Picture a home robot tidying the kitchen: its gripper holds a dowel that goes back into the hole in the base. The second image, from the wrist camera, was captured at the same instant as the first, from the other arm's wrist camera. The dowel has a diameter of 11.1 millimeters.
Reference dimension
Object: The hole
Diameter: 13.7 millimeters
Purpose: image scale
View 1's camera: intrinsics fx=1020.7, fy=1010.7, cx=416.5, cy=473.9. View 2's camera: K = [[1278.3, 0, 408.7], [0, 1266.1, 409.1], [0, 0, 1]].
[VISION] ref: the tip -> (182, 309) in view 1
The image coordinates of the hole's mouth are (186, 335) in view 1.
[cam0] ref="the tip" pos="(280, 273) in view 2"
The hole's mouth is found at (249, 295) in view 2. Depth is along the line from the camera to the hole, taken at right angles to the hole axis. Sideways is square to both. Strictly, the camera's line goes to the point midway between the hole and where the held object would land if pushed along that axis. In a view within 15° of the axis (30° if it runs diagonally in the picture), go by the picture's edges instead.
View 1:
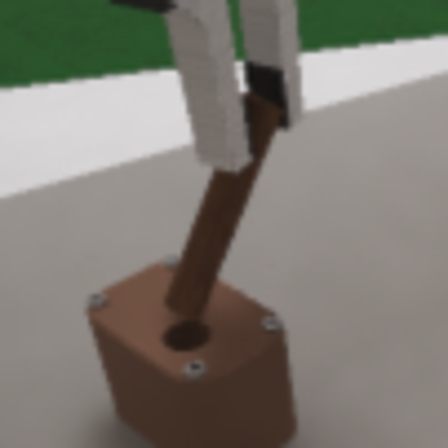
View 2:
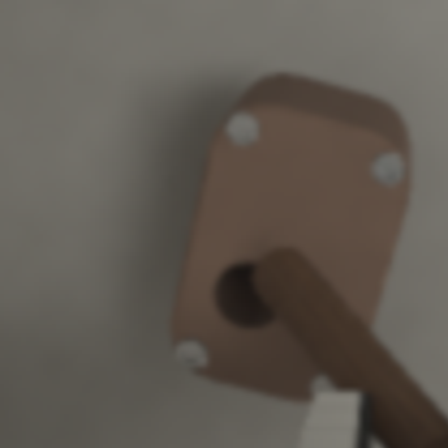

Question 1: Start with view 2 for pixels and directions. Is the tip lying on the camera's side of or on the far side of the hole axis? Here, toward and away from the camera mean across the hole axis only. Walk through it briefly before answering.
View 2: tip at (280, 273), hole at (249, 295)
View 1: tip at (182, 309), hole at (186, 335)
Let g be the gap along the axis, d the offset away from view 2's camera, and s the offset to the right in view 2
s ≈ 4.1 mm
In view 2 it looks -6.0 mm out along the axis: 0.33 g + 0.94 d - 0.02 s = -6.0
In view 1 it looks 7.5 mm out along the axis: 0.8 g - 0.54 d + 0.26 s = 7.5
Solving: g = 3.1 mm, d = -7.4 mm
Final answer: Camera's side
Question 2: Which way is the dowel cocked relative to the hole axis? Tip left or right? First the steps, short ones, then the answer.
Tip at (280, 273)
50 mm back along its center line: (407, 424)
If it were straight, that would be at (249, 370)
The difference has a component of 170.3 px right
At about 6.45 px/mm, that's 170.3 / 6.45 = 26.4 mm
Its back end leans asin(26.4 / 50) = 32° that way, so its tip points left
Final answer: Left
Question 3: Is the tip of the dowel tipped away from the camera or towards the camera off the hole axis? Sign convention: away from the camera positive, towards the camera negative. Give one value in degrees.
-4
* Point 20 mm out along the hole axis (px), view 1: (173, 275)
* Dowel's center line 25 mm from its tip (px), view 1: (214, 228)
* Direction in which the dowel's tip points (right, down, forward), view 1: [-0.43, 0.81, 0.40]
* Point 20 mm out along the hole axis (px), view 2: (236, 330)
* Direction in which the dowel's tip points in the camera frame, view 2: [-0.47, -0.56, 0.68]
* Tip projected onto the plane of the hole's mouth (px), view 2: (282, 268)
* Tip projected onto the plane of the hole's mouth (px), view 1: (184, 317)
